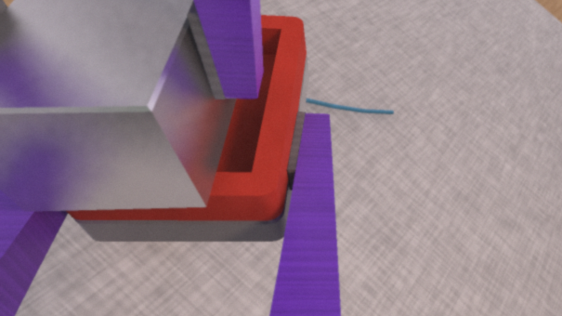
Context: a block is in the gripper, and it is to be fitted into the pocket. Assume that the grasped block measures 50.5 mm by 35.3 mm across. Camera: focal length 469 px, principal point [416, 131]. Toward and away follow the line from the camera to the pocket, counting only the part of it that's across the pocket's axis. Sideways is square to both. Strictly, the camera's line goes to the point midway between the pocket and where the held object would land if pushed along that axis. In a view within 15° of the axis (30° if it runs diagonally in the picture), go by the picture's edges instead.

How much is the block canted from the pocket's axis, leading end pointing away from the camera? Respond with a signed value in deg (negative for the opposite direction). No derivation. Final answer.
-3

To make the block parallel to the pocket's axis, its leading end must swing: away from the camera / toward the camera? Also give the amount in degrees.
away, 3 degrees

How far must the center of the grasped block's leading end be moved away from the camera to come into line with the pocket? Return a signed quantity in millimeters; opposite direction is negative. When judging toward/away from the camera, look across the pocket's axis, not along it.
8

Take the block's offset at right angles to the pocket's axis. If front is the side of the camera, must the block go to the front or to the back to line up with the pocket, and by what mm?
To the back, 8 mm.

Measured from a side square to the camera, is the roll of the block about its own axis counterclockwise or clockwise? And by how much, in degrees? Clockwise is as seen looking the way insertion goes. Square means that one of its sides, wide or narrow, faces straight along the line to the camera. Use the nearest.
clockwise, 35 degrees

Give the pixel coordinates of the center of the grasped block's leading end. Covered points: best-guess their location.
[156, 118]

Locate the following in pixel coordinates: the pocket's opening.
[196, 88]

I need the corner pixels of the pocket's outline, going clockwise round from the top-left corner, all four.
[152, 22], [281, 28], [251, 172], [81, 170]

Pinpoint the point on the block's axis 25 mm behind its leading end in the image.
[107, 33]

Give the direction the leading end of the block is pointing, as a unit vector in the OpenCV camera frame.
[-0.03, 0.65, 0.76]

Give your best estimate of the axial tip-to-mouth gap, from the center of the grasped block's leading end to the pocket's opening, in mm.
2 mm

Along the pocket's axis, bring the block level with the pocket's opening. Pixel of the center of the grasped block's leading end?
[159, 123]

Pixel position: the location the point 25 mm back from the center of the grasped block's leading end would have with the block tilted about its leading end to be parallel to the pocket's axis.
[115, 35]
